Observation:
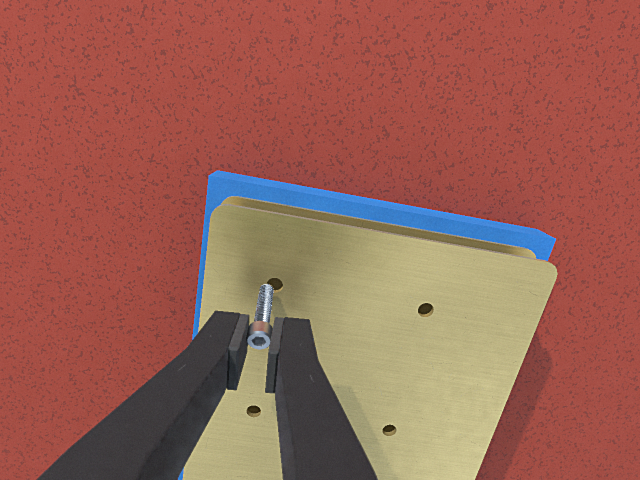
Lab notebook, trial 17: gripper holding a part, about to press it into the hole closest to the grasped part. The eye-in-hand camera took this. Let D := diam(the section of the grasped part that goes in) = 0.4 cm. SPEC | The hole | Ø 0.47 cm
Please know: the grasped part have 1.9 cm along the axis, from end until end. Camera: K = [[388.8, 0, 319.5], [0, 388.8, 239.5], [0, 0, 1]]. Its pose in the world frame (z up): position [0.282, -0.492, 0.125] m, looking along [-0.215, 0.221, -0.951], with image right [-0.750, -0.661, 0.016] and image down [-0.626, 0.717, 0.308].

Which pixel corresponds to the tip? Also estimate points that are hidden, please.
[266, 289]
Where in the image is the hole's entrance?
[274, 285]
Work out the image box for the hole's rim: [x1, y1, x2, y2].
[266, 277, 282, 292]
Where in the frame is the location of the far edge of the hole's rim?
[272, 292]
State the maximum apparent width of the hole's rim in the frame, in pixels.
16 px
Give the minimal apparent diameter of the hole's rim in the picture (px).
15 px
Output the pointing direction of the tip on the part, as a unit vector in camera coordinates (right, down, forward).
[-0.02, -0.53, 0.84]
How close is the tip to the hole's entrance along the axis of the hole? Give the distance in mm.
2 mm
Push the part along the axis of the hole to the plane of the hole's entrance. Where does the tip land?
[267, 286]
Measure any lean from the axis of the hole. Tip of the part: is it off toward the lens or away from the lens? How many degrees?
Toward the lens, 14°
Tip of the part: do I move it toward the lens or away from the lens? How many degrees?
Away from the lens, 14°
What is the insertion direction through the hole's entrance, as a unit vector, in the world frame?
[0.00, 0.00, -1.00]
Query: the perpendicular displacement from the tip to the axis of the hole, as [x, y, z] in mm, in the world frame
[-1.4, -1.6, 0.0]
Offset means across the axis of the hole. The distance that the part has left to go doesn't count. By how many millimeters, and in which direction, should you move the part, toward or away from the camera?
1 mm toward the camera
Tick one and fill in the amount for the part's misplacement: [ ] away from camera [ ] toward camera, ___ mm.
Away from camera, 1 mm
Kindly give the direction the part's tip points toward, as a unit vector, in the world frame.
[0.17, -0.18, -0.97]
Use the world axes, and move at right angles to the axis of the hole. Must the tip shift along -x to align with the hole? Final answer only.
yes
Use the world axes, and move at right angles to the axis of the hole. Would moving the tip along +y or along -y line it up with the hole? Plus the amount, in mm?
-y, 2 mm
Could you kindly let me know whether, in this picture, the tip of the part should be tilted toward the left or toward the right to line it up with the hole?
The tip should be tilted toward the right.
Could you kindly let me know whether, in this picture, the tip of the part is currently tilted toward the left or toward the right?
The tip is tilted toward the left.
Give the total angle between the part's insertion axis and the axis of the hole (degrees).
14°
